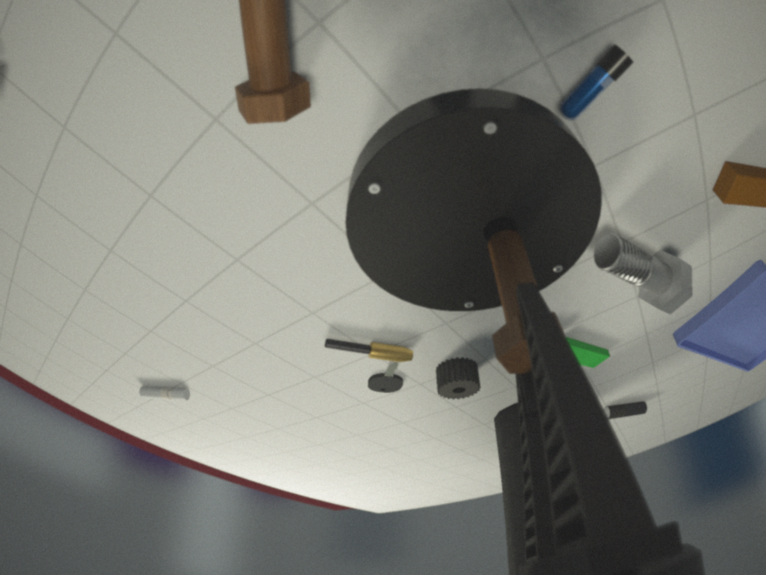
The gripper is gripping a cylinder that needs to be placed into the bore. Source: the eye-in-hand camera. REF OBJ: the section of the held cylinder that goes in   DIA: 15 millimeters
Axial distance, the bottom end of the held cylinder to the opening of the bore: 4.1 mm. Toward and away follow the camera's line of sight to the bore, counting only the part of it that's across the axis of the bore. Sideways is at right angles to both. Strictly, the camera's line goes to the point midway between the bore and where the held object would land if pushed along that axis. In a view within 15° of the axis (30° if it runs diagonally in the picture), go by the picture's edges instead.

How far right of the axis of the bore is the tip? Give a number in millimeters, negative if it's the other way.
0.3

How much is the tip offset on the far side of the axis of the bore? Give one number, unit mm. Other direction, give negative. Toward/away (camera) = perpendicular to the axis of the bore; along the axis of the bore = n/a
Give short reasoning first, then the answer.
Tip at x=505, y=243, bore at x=500, y=230
Gap along the axis ≈ 4.1 mm
Pushed straight in, it lands at x=503, y=236
Its miss has a component of 6.3 px away from the camera
Scale that way ≈ 1.67 px/mm
Offset = 6.3 / 1.67 = 3.8 mm
Answer: 3.8

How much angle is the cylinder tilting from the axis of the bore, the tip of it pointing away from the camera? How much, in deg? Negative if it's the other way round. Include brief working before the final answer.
Tip at x=505, y=243
20 mm back along its center line: x=514, y=278
If it were straight, that would be at x=515, y=277
The difference has a component of 0.4 px away from the camera
At about 1.62 px/mm, that's 0.4 / 1.62 = 0.2 mm
Its tail end leans asin(0.2 / 20) = 1° that way, so its tip points towards the camera
Answer: -1
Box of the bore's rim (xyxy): [483, 217, 517, 243]
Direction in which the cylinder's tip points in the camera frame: [0.01, -0.76, 0.65]
